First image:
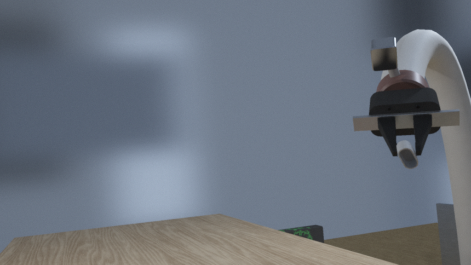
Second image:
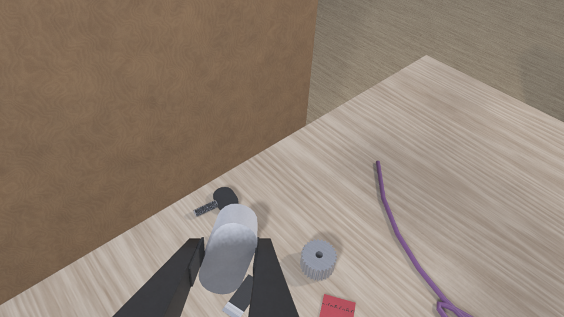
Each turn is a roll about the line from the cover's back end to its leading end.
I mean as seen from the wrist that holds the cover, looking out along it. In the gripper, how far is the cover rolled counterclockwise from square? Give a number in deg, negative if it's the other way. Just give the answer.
-22.0
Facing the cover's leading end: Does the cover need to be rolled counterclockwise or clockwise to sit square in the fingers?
Clockwise
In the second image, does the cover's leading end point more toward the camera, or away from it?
Away
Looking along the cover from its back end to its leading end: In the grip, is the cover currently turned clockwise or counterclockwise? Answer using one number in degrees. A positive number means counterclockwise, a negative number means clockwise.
-22.0
